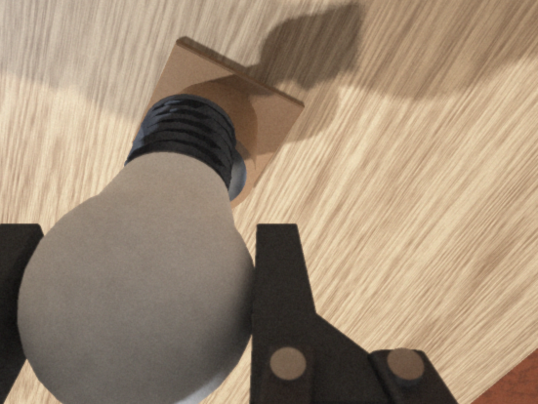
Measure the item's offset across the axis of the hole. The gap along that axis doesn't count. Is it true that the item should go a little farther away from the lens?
Yes
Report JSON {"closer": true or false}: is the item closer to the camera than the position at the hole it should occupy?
{"closer": true}
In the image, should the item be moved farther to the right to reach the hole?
Yes
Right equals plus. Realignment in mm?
5.8 mm
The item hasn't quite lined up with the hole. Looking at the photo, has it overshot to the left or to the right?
It has overshot to the left.
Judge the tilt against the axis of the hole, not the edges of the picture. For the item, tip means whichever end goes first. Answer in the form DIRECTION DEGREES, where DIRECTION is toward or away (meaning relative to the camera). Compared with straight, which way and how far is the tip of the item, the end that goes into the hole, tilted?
toward 6
